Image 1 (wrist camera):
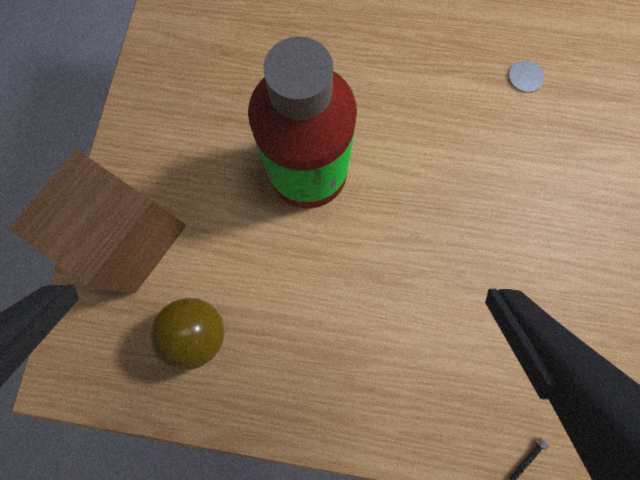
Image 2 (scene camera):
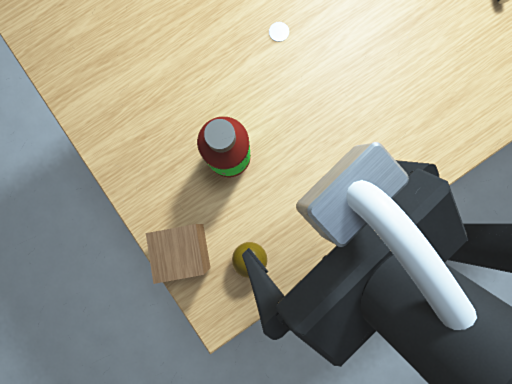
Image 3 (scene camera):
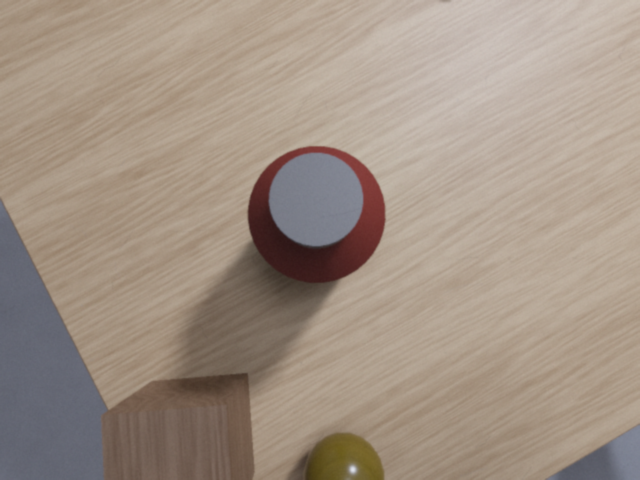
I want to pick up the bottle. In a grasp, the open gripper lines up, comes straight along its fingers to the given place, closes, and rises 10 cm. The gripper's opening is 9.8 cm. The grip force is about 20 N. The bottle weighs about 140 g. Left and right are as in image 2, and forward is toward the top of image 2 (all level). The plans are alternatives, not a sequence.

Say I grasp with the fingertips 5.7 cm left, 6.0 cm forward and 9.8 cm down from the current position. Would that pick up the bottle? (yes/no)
yes

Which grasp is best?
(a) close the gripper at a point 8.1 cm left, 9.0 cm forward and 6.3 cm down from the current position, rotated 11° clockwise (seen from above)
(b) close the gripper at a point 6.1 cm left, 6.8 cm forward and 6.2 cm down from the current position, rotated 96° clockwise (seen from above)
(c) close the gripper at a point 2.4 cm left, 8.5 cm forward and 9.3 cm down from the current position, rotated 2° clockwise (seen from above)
(b)

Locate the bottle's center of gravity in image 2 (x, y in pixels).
[225, 148]

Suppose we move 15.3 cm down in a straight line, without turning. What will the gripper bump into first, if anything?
The ball

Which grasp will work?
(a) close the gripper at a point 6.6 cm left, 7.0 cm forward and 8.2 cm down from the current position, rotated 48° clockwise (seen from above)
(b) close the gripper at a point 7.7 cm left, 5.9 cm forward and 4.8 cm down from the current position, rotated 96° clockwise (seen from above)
(a)

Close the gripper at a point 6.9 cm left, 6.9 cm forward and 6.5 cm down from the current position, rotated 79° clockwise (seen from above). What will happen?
It's held firmly, and lifts cleanly.
